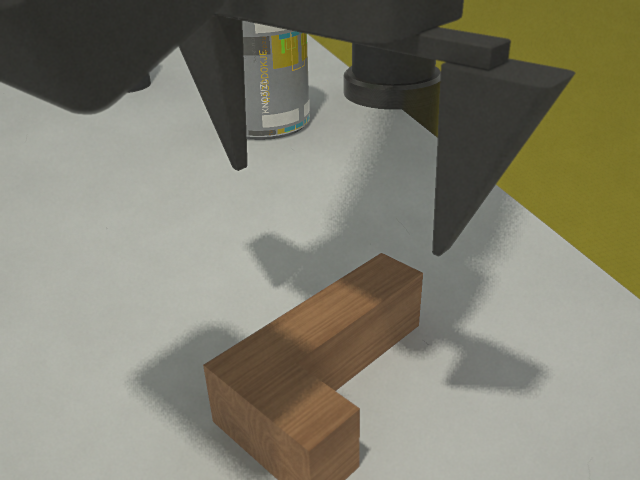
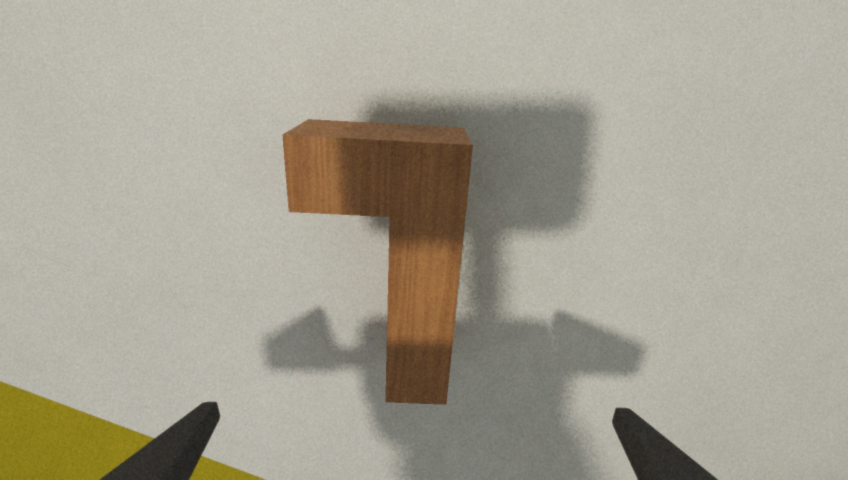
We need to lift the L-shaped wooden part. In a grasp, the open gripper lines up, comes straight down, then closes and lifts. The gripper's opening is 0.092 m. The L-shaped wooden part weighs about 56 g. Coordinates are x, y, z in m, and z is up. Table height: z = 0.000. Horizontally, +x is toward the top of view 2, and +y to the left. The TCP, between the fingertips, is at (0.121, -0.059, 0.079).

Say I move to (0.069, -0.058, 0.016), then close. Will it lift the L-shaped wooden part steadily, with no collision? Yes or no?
No
